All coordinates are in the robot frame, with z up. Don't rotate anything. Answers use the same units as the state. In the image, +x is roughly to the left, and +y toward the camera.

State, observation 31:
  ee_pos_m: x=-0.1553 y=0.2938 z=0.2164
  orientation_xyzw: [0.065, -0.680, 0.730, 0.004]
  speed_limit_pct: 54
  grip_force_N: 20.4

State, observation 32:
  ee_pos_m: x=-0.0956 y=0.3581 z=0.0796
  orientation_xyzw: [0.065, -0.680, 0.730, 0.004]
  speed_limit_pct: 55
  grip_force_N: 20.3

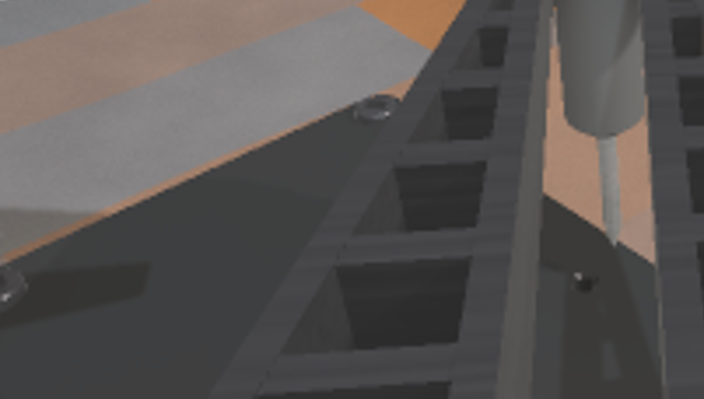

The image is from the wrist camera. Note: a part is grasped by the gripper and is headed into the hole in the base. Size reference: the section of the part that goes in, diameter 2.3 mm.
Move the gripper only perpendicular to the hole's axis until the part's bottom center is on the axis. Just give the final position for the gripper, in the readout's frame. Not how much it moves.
x=-0.0922 y=0.3585 z=0.0796
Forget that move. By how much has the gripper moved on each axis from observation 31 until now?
x=0.0597 y=0.0643 z=-0.1368
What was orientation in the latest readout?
[0.065, -0.680, 0.730, 0.004]
